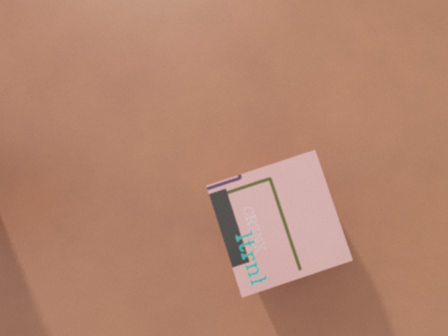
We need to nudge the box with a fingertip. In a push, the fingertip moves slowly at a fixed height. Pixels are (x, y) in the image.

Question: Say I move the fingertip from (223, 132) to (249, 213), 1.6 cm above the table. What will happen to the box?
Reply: It slides, and turns counterclockwise by about 20° (seen from above).
